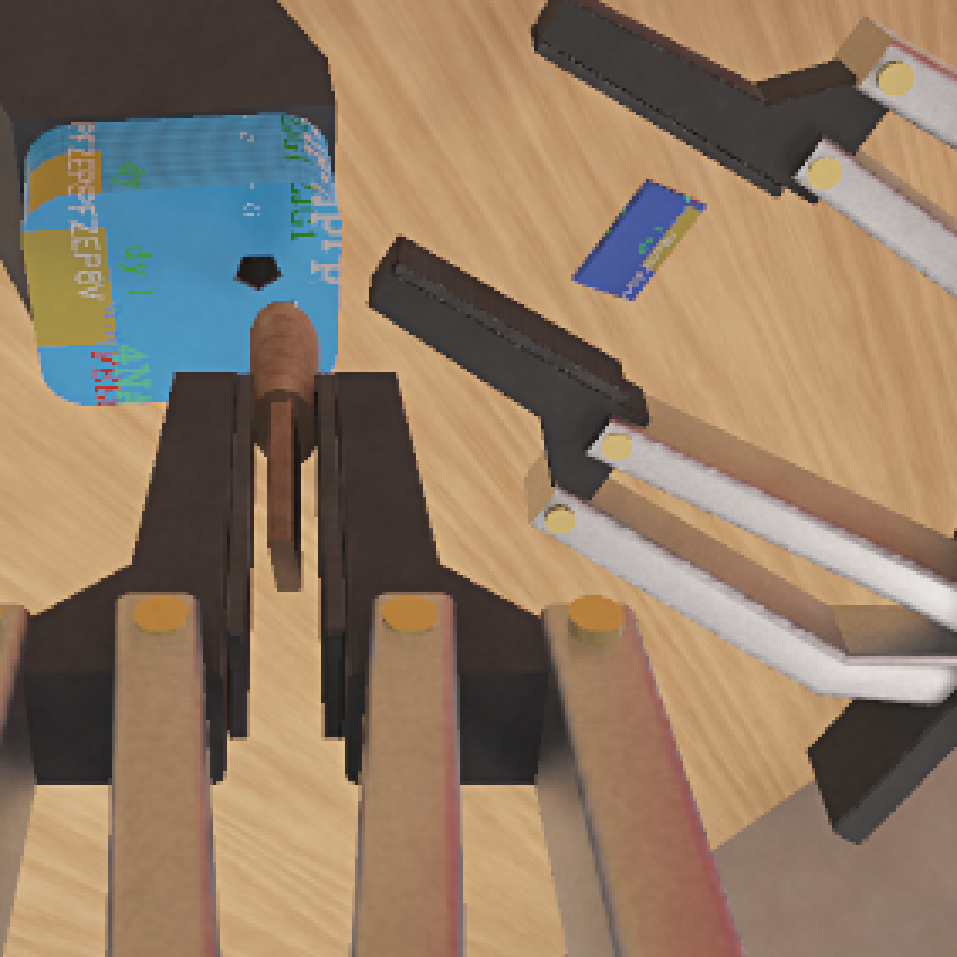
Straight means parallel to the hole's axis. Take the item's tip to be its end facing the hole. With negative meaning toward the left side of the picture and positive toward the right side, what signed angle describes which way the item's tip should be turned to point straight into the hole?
-5°
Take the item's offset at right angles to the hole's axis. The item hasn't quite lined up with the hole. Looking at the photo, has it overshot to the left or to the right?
It has overshot to the right.
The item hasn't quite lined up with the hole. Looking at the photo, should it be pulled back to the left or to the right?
It should be pulled back to the left.
